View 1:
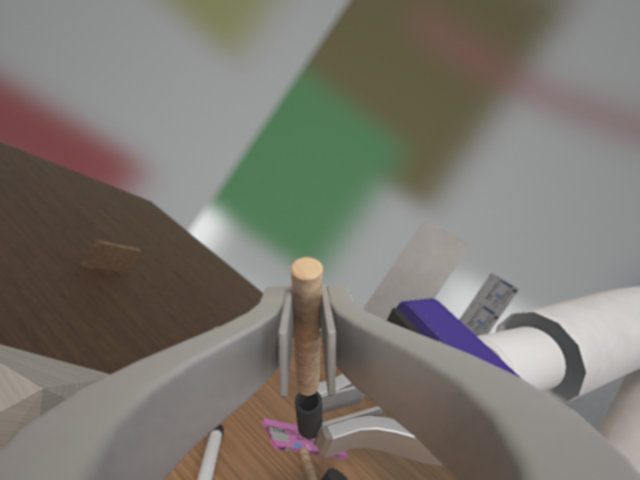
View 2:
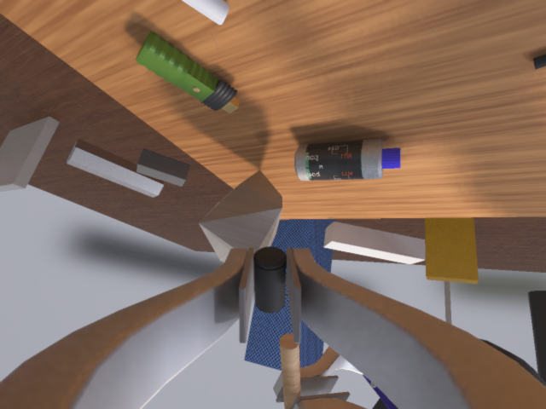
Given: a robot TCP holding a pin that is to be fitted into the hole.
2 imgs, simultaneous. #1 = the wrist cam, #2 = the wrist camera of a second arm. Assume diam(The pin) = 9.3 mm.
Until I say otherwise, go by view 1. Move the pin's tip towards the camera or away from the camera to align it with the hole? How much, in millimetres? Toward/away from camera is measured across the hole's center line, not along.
9.7 mm away
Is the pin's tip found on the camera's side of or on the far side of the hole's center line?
Camera's side
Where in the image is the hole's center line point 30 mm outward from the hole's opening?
(305, 361)
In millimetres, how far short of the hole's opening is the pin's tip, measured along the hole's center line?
28.2 mm
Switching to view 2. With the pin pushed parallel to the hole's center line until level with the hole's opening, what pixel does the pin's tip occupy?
(290, 295)
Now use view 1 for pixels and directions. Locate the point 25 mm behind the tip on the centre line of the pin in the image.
(307, 348)
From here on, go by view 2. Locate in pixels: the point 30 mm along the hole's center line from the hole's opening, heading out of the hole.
(270, 349)
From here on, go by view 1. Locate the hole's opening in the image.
(308, 400)
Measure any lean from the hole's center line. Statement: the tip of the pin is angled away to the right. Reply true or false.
false
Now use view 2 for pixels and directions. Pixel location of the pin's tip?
(289, 340)
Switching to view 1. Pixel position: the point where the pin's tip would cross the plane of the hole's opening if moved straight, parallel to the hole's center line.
(310, 421)
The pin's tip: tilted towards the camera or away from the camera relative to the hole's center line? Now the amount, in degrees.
3° away
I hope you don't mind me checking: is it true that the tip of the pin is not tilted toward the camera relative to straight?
Yes
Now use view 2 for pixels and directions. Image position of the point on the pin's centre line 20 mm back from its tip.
(290, 368)
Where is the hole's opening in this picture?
(270, 301)
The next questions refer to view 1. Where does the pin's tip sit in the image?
(307, 385)
